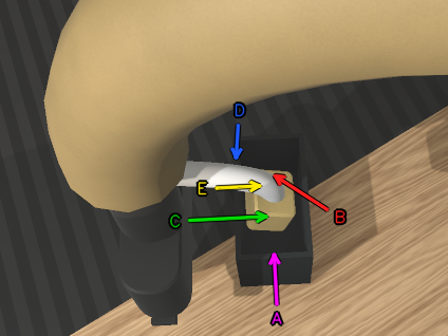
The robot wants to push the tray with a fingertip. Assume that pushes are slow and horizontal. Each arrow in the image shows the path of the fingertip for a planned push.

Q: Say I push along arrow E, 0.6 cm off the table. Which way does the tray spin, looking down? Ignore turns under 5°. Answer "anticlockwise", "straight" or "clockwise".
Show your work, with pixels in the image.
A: The push goes from (216, 188) to (259, 185).
In the image, it goes mostly right.
The center of mass is at (271, 213). Projected to the push's height, it's at (272, 223).
The push's line passes above the center of mass.
Pushing right, above the center of mass, turns it clockwise.
Answer: clockwise
